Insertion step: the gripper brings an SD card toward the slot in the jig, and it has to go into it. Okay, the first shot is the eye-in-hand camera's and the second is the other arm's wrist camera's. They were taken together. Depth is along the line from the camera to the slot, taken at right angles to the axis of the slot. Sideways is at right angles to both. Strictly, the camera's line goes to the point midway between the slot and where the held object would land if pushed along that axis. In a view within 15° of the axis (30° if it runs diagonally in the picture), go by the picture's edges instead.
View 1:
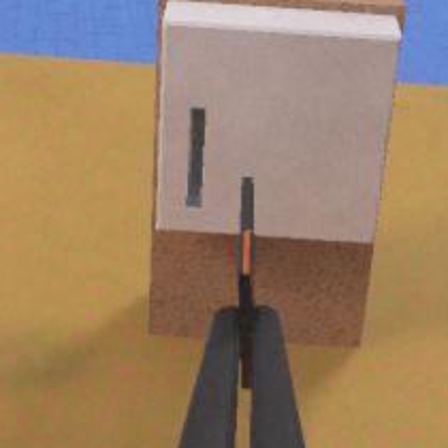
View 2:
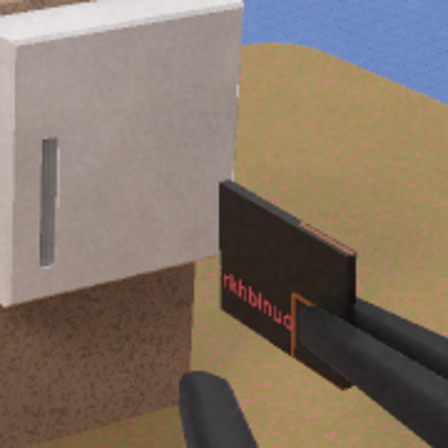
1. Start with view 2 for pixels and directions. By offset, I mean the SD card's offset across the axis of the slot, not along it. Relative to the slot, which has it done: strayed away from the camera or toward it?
away
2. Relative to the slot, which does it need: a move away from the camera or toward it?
toward
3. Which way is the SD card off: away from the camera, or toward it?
away
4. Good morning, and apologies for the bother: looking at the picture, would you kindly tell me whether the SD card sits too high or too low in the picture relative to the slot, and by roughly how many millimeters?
Too high, by 10 mm
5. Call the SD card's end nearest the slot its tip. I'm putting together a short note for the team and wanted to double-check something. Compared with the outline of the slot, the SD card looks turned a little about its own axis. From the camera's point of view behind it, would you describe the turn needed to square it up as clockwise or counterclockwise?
Clockwise
